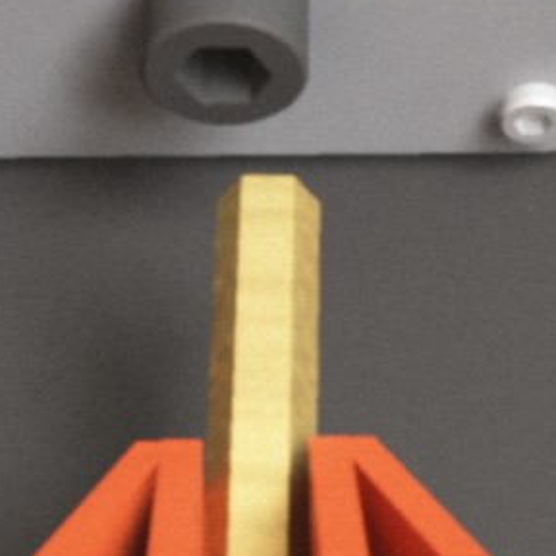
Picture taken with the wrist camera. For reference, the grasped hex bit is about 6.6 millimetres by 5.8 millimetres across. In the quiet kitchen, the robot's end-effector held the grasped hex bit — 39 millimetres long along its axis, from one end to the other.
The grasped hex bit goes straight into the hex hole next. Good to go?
No. Move the grasped hex bit 3.1 mm left and 0.9 mm farther from the camera. Then slide it straight in.
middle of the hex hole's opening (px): (223, 75)
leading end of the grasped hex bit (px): (268, 197)
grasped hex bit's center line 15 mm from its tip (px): (262, 396)
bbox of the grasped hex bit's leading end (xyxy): [220, 171, 316, 223]
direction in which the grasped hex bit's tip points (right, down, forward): [0.02, -0.84, 0.55]
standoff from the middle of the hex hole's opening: 11.1 mm
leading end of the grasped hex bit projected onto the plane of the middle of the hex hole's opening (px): (270, 67)
